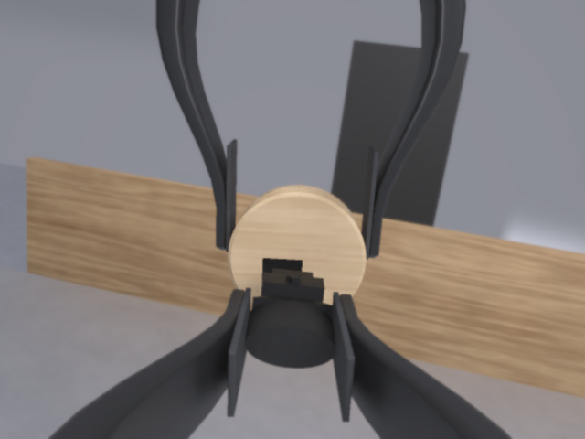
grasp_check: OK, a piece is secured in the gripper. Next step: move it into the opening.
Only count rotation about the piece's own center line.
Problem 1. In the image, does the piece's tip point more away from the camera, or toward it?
Away
